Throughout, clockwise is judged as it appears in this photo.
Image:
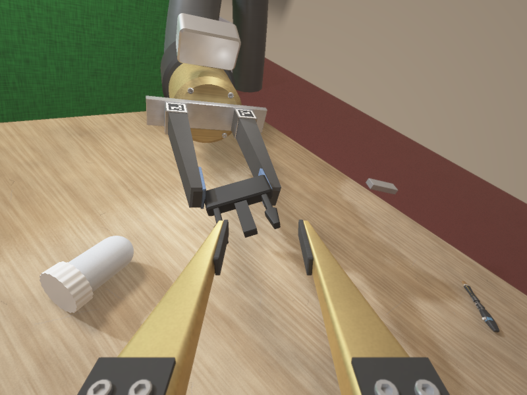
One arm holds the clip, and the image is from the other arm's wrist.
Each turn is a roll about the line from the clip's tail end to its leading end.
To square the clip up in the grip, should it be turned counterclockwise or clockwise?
Clockwise

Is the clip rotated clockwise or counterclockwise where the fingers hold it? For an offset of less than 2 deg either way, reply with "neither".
Counterclockwise
